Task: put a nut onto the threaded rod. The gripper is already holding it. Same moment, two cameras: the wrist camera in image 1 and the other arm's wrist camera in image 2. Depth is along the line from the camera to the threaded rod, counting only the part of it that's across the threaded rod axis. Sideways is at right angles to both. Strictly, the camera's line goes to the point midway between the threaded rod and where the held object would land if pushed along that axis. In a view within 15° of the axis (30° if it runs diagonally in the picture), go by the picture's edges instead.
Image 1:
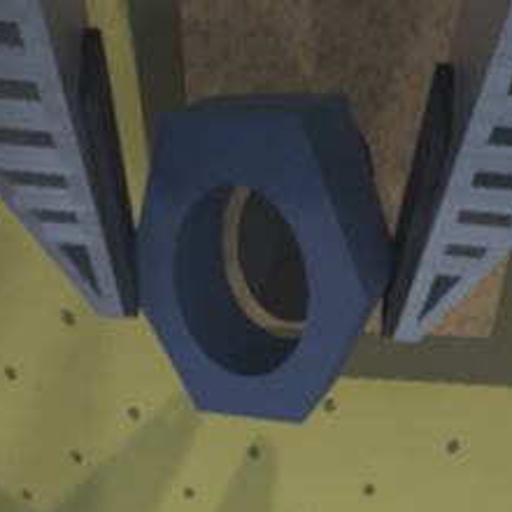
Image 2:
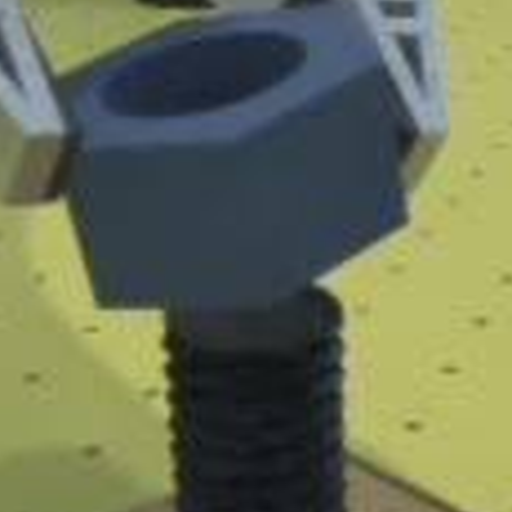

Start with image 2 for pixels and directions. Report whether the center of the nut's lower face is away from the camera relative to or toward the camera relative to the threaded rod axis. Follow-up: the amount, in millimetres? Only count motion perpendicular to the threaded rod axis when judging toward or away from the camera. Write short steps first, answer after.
Image 2: leading end at (238, 230), threaded rod at (252, 305)
Image 1: leading end at (284, 254), threaded rod at (293, 251)
Let g be the gap along the axis, d the offset away from image 2's camera, and s the offset to the right in image 2
s ≈ -1.0 mm
In image 2 it looks 7.8 mm out along the axis: 0.93 g + 0.36 d = 7.8
In image 1 it looks 1.2 mm out along the axis: 0.27 g - 0.96 d + 0.03 s = 1.2
Solving: g = 8.0 mm, d = 1.0 mm
Answer: away, 1.0 mm
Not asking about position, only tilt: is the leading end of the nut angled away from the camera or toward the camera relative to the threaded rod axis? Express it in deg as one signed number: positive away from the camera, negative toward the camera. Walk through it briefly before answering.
If it were straight, the nut would be seen about 72° from end-on
It's seen about 65° from end-on
Its rear end leans 72 - 65 = 7° toward the camera, so its leading end points away from the camera
Answer: 7
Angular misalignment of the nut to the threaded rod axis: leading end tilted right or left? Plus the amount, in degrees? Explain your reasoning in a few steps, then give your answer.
Leading end at (238, 230)
10 mm back along its center line: (218, 139)
If it were straight, that would be at (234, 133)
The difference has a component of 16.6 px left
At about 9.97 px/mm, that's 16.6 / 9.97 = 1.7 mm
Its rear end leans asin(1.7 / 10) = 10° that way, so its leading end points right
Answer: right, 10°
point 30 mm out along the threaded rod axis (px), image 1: (259, 317)
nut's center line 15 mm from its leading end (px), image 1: (245, 285)
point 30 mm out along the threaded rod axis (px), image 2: (239, 11)
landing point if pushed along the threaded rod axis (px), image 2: (242, 302)
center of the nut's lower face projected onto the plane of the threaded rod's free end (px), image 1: (292, 239)
